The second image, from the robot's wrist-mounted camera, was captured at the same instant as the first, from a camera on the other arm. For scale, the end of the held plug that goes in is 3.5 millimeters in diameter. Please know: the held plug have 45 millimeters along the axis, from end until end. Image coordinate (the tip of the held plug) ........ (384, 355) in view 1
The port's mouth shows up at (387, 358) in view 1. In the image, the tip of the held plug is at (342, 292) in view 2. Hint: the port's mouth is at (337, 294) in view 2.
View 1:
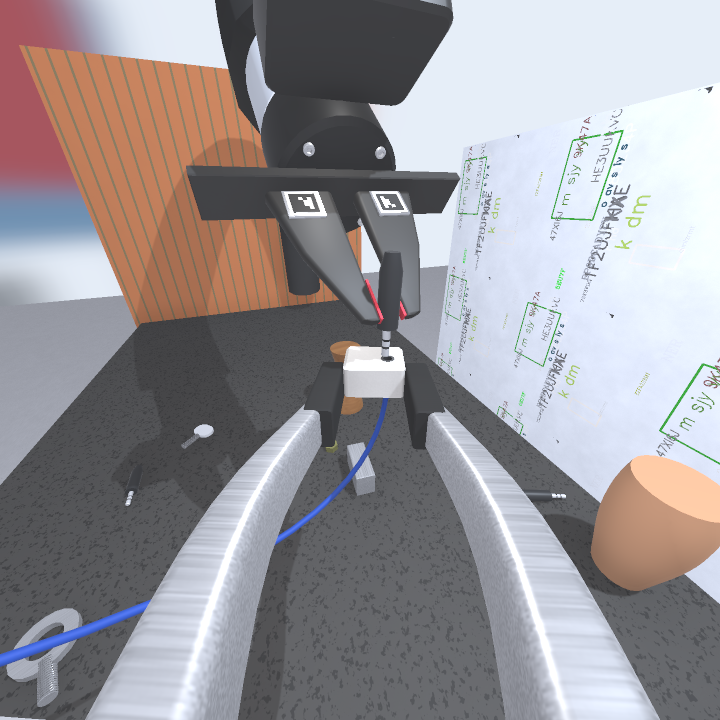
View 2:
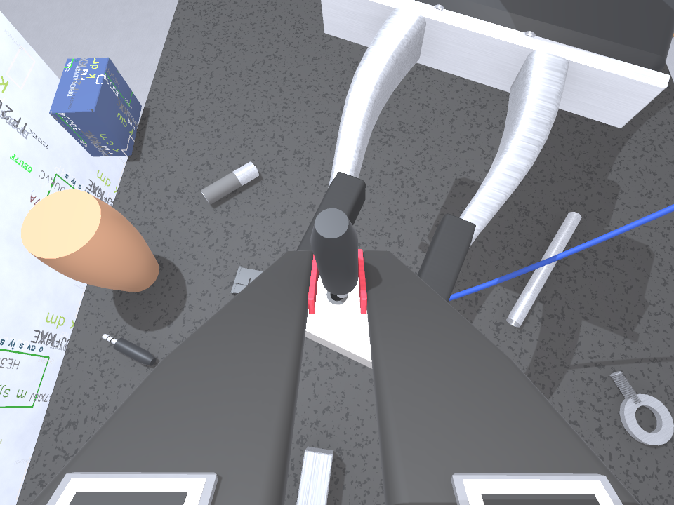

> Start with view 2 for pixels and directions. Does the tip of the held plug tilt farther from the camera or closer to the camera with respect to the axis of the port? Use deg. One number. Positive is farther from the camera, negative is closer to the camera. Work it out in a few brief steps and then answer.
Tip at (342, 292)
30 mm back along its center line: (336, 254)
If it were straight, that would be at (342, 254)
The difference has a component of 0.4 px farther from the camera
At about 4.29 px/mm, that's 0.4 / 4.29 = 0.1 mm
Its top leans asin(0.1 / 30) = 0° that way
Final answer: 0

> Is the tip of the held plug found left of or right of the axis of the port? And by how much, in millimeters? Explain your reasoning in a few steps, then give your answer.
Tip at (342, 292), port at (337, 294)
Gap along the axis ≈ 1.7 mm
Pushed straight in, it lands at (342, 294)
Its miss has a component of 4.8 px right
Scale that way ≈ 3.39 px/mm
Offset = 4.8 / 3.39 = 1.4 mm
Final answer: 1.4 mm right

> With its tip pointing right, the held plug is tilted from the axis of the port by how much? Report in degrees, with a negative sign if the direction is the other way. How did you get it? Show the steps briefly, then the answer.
Tip at (342, 292)
30 mm back along its center line: (336, 254)
If it were straight, that would be at (342, 254)
The difference has a component of 5.7 px left
At about 4.63 px/mm, that's 5.7 / 4.63 = 1.2 mm
Its top leans asin(1.2 / 30) = 2° that way, so its tip points right
Final answer: 2
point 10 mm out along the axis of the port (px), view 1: (388, 338)
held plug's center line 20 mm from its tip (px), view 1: (388, 313)
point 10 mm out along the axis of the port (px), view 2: (336, 284)
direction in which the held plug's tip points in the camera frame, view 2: [0.05, 0.38, 0.92]
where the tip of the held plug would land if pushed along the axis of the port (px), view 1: (384, 359)

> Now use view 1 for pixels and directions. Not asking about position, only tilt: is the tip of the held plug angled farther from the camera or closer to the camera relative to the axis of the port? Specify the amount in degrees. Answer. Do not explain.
1° closer
